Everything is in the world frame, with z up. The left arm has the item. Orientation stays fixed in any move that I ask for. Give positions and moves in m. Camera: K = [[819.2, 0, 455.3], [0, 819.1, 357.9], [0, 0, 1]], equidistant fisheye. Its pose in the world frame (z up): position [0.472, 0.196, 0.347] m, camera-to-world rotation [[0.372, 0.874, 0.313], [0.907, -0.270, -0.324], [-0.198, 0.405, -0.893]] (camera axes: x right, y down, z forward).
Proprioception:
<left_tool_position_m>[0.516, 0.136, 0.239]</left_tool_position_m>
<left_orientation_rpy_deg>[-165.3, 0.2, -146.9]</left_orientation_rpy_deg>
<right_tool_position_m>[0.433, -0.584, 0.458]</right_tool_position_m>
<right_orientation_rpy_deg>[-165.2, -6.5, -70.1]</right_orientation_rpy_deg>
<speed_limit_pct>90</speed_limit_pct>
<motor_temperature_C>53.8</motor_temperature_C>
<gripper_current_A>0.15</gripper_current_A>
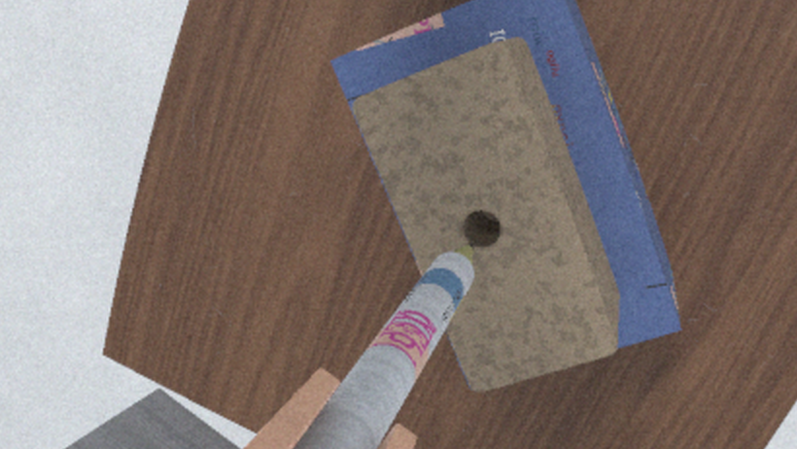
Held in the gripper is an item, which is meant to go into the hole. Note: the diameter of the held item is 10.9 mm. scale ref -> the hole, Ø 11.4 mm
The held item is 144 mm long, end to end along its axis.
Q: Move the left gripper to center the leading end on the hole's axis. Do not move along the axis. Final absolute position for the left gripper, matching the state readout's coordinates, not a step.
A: [0.516, 0.136, 0.239]
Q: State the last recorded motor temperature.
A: 53.8 C
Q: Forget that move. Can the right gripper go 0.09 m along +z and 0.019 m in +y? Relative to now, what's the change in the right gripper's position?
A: [0.000, 0.019, 0.090]
